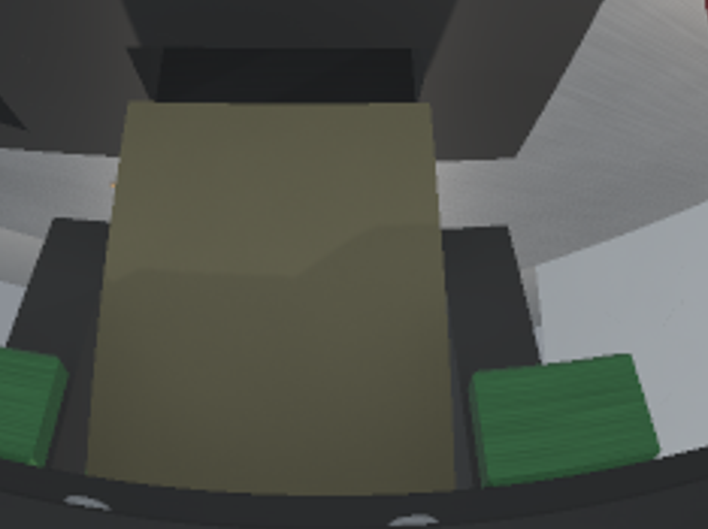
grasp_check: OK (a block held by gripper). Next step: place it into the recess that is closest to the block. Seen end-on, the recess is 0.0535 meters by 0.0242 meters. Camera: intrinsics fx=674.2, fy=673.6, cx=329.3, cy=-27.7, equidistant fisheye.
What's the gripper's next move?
It's lined up and straight, so guide it straight in.

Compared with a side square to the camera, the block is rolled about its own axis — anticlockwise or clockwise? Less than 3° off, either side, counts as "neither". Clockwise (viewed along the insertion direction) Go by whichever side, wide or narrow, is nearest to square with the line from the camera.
anticlockwise

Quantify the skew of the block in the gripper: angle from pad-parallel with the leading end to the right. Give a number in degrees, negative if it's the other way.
0
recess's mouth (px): (279, 82)
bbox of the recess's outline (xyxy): [124, 46, 431, 111]
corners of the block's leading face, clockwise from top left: (128, 101), (429, 102), (415, 153), (155, 152)
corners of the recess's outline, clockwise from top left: (124, 46), (431, 47), (416, 111), (154, 109)
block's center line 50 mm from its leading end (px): (274, 418)
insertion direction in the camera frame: [0.00, -0.78, 0.62]
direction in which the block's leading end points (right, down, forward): [-0.01, -0.78, 0.63]
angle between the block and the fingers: 23°
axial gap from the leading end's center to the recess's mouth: 10.1 mm
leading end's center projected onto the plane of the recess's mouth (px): (282, 82)
